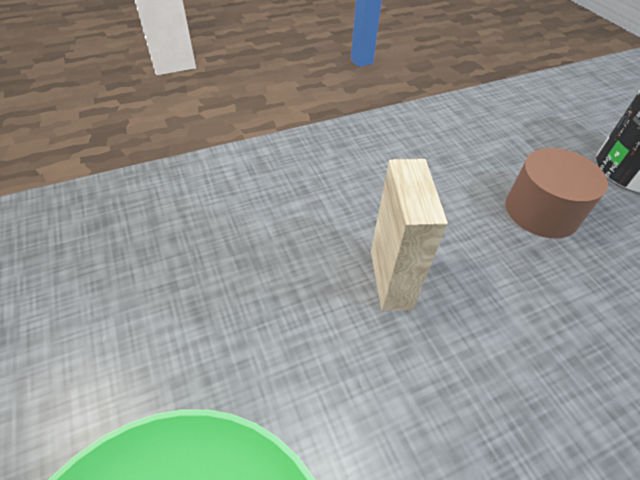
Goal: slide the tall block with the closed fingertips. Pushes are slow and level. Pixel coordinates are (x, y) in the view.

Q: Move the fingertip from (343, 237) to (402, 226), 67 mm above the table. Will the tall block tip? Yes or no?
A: Yes
